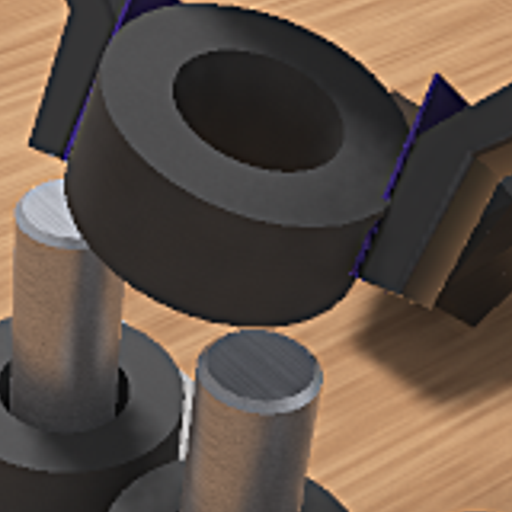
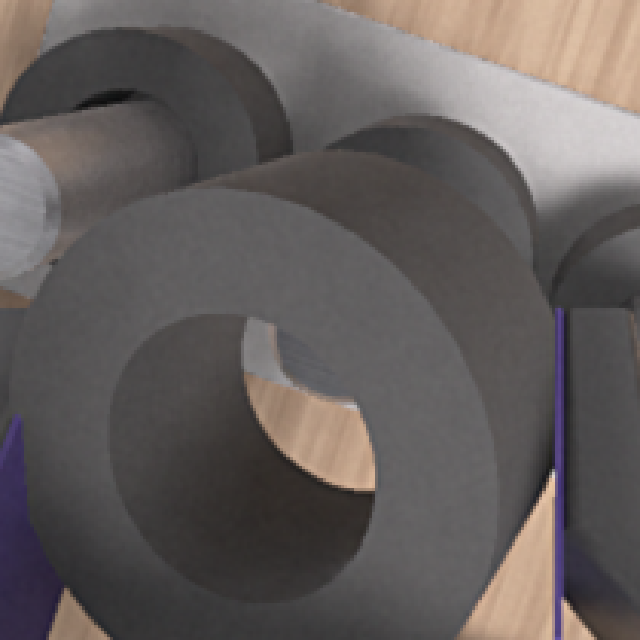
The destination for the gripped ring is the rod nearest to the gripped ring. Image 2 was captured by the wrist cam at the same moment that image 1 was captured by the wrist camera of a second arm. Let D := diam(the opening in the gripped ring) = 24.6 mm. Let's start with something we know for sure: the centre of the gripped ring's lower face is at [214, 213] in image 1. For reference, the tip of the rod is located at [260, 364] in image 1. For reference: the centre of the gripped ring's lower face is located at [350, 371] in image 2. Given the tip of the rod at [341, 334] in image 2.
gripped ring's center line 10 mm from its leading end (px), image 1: [236, 162]
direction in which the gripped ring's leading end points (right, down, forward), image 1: [-0.26, 0.64, 0.72]
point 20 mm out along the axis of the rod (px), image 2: [295, 392]
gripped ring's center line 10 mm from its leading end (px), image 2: [299, 411]
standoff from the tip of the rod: 28 mm
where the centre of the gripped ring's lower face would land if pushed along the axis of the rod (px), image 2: [403, 293]
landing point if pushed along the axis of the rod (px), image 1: [197, 362]
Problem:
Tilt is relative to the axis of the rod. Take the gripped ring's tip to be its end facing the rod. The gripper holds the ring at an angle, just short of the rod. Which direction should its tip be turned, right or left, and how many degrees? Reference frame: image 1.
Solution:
Right, 13.0 degrees
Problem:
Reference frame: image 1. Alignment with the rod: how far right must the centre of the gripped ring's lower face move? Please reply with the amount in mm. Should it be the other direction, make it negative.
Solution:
10
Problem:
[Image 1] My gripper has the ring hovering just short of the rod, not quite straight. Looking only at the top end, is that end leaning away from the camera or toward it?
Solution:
Toward the camera.
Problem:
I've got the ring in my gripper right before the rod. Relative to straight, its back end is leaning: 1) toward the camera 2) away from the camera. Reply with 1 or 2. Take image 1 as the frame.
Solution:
1
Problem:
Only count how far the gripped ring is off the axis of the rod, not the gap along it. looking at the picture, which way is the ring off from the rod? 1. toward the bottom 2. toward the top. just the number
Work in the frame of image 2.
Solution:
2
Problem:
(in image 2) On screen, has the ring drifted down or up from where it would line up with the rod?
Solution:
Up
